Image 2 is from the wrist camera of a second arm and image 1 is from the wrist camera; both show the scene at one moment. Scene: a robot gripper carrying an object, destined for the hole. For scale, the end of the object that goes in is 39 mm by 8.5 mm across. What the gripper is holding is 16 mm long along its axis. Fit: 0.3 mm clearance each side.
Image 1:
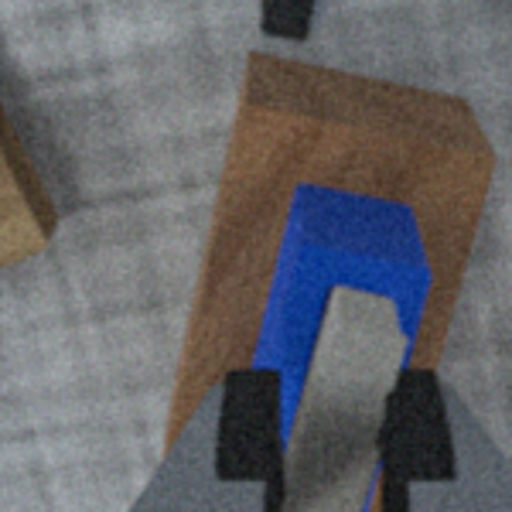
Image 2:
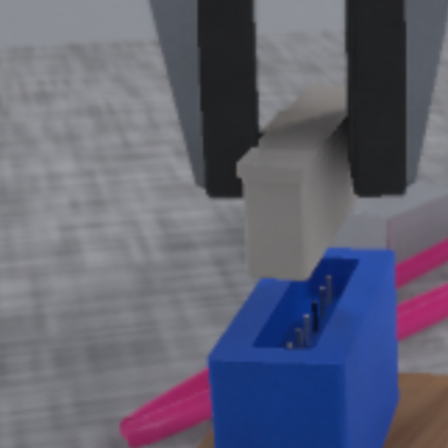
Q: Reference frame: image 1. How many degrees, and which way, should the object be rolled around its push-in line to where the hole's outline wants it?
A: 3° counterclockwise.

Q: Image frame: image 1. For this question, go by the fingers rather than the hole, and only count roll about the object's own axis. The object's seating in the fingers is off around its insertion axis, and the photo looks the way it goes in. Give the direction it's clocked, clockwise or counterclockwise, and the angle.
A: clockwise, 16°

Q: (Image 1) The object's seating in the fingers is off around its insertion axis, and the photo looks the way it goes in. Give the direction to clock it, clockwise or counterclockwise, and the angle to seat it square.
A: counterclockwise, 16°

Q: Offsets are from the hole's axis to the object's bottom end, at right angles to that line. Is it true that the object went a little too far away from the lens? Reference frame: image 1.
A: No

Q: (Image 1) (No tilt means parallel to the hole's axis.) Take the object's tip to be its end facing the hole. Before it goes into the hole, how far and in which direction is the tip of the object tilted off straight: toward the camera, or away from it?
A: 3° away from the camera

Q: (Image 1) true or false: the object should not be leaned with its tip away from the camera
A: true

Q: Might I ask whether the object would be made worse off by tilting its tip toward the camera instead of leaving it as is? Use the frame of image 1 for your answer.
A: No
